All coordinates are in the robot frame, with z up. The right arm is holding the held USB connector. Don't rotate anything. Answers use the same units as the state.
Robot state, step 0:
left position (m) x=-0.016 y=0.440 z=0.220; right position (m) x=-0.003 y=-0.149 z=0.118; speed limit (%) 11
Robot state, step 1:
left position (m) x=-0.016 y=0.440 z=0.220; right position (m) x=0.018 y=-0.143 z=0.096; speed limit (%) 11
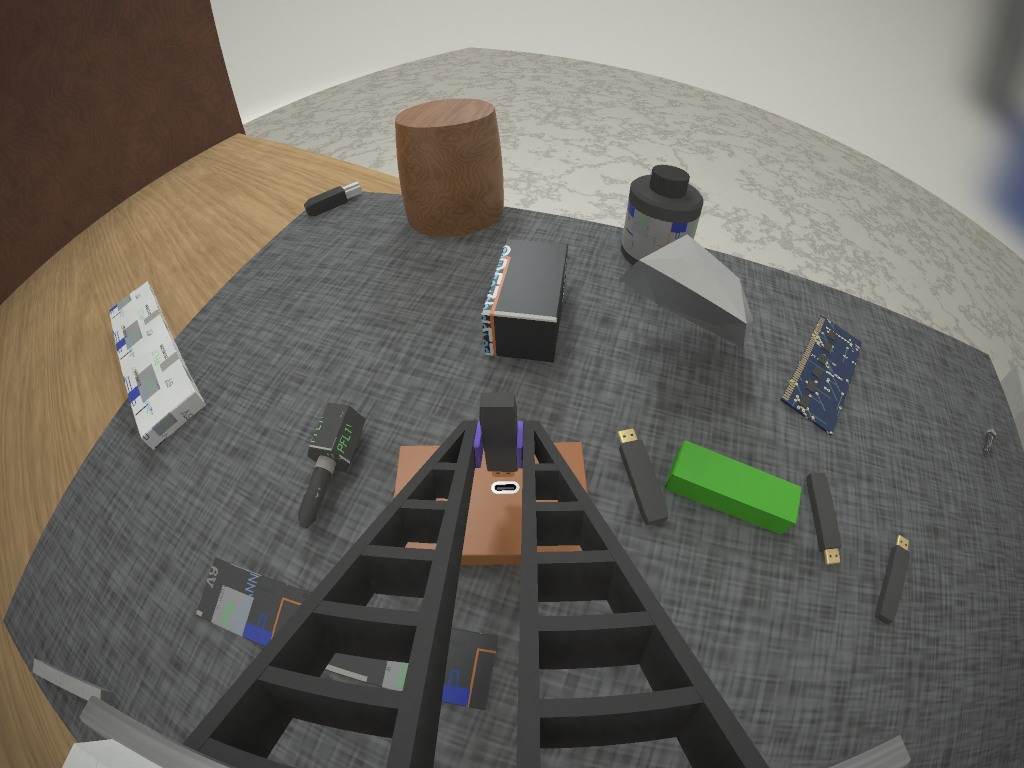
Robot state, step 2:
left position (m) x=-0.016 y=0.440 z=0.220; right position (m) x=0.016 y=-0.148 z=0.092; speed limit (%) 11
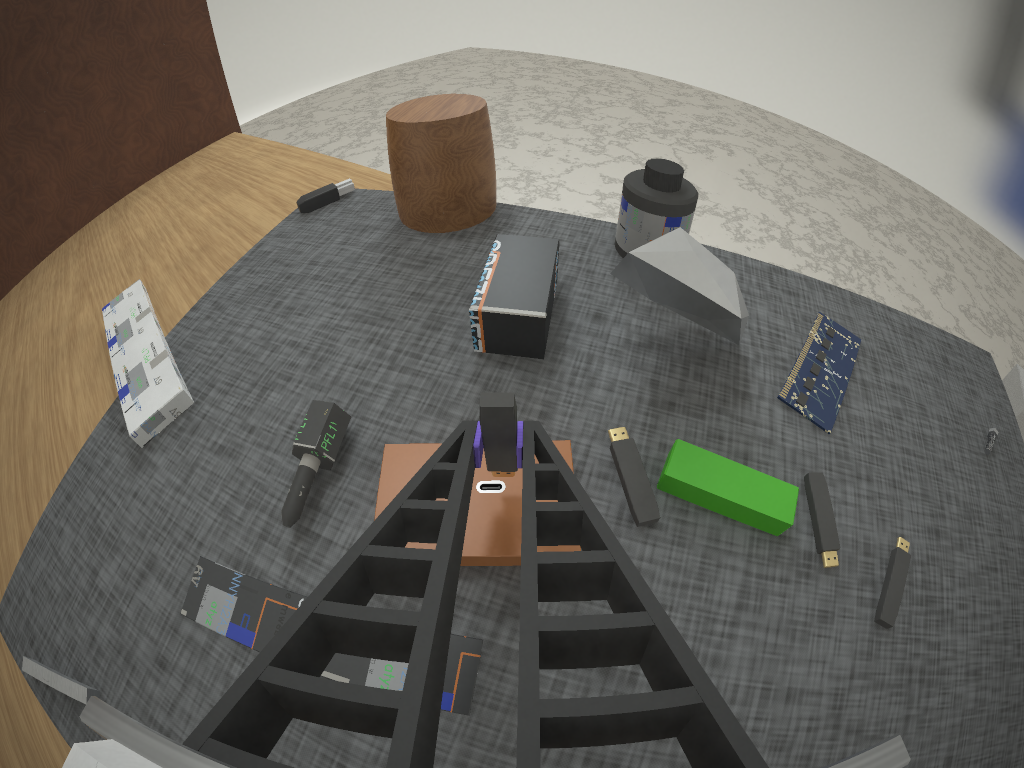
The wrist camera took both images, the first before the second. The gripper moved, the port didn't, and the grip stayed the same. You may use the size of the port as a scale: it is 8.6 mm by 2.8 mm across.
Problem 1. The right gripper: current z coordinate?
0.092

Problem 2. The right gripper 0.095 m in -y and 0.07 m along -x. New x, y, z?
x=-0.054 y=-0.243 z=0.092
